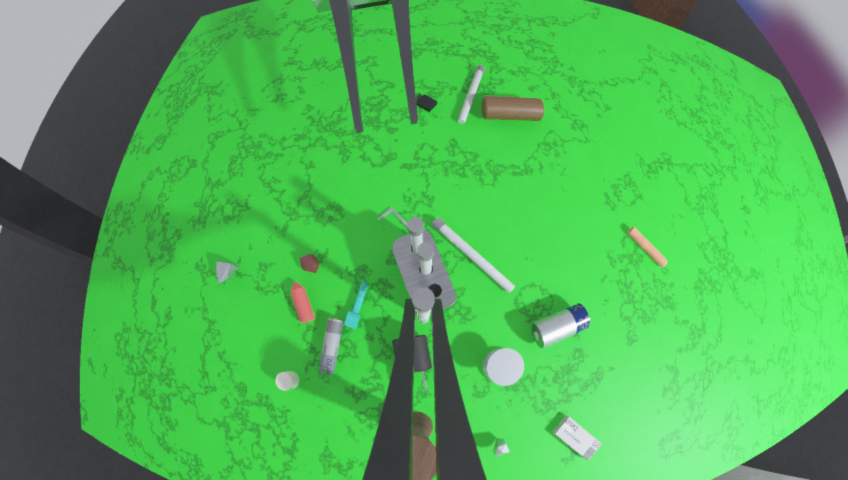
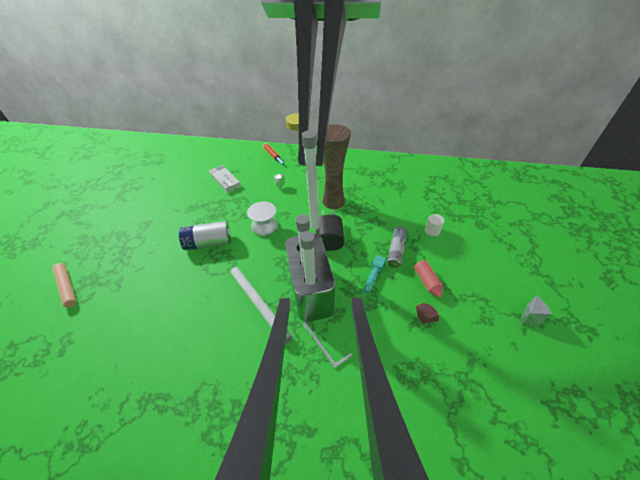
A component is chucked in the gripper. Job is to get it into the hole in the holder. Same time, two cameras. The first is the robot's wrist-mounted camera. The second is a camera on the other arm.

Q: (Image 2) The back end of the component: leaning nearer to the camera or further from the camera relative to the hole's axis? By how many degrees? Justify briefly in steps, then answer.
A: If it were straight, the component would be seen about 45° from end-on
It's seen about 44° from end-on
Its back end leans 45 - 44 = 1° nearer to the camera, so its tip points further from the camera
Answer: Nearer, 1°
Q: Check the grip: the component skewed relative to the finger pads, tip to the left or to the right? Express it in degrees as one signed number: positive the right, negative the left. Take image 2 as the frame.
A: 0
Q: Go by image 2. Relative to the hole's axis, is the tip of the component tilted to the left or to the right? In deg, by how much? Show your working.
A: Tip at (315, 226)
50 mm back along its center line: (312, 185)
If it were straight, that would be at (313, 185)
The difference has a component of 0.9 px to the left
At about 1.18 px/mm, that's 0.9 / 1.18 = 0.8 mm
Its back end leans asin(0.8 / 50) = 1° that way, so its tip points to the right
Answer: Right, 1°
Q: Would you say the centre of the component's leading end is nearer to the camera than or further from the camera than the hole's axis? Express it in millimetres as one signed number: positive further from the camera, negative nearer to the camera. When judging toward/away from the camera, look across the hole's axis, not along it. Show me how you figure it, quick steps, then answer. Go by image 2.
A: Tip at (315, 226), hole at (302, 247)
Gap along the axis ≈ 6.2 mm
Pushed straight in, it lands at (315, 231)
Its miss has a component of 15.2 px further from the camera
Scale that way ≈ 0.77 px/mm
Offset = 15.2 / 0.77 = 19.7 mm
Answer: +19.7
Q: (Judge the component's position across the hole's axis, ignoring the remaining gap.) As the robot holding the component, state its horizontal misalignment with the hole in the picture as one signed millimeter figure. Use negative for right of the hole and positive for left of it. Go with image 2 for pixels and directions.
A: -13.5 mm
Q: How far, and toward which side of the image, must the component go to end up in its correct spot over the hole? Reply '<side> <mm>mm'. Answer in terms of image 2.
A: left 13.5mm
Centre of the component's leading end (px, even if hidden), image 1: (423, 317)
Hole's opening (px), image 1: (434, 290)
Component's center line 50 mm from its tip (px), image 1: (423, 310)
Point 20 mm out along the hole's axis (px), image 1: (435, 286)
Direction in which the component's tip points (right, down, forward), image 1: [0.00, 0.32, 0.95]
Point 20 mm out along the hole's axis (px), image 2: (301, 232)
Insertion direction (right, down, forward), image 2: [0.02, 0.68, 0.74]
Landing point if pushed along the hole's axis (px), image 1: (423, 318)
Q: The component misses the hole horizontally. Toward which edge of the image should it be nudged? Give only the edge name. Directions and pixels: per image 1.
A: right
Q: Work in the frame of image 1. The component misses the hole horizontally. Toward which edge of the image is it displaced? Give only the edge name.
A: left
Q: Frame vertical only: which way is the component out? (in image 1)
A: Toward the bottom
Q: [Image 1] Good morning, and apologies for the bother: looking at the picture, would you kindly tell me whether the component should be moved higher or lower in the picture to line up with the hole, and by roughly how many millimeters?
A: Higher, by 22.1 mm
